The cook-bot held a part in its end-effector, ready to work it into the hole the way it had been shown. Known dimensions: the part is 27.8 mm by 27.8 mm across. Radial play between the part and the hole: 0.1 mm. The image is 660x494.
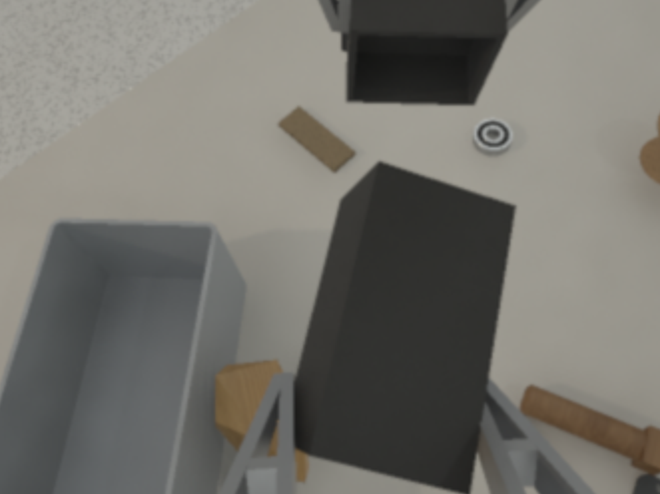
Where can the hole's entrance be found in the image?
(418, 71)

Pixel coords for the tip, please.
(421, 202)

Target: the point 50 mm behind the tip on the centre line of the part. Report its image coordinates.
(367, 457)

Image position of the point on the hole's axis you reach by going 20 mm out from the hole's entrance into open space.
(420, 155)

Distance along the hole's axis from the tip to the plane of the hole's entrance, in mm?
30.3 mm

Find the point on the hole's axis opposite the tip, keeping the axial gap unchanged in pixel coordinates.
(421, 202)

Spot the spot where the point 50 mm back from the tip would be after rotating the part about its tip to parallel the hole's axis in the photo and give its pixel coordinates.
(426, 466)

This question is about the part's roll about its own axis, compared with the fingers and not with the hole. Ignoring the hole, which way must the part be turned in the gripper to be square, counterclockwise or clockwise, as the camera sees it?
It must be turned counterclockwise in the gripper.

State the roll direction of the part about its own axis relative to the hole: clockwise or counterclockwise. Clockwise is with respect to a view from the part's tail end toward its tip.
clockwise

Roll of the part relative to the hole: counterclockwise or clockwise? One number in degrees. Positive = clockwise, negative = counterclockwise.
13.8

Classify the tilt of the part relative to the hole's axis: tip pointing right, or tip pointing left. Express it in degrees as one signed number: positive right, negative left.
12.0

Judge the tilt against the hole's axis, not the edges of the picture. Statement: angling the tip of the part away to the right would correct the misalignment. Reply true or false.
false

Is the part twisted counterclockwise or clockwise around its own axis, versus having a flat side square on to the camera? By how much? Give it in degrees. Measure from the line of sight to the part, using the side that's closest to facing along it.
clockwise, 17.8 degrees
